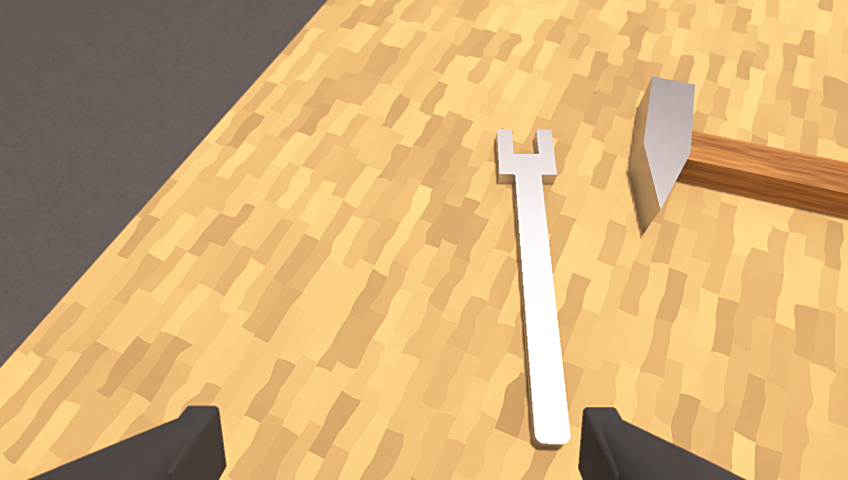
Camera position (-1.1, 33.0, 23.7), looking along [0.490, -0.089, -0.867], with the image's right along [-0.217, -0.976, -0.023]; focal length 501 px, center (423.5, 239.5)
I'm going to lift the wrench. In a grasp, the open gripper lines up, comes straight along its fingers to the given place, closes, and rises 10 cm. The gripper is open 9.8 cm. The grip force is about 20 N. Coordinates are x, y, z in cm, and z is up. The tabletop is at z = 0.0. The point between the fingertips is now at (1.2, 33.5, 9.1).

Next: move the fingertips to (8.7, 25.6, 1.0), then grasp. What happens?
It's held firmly, and lifts cleanly.

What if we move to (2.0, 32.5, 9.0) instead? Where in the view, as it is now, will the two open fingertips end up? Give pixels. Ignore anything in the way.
(258, 401) and (599, 402)

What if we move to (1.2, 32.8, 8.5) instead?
(252, 435) and (595, 436)
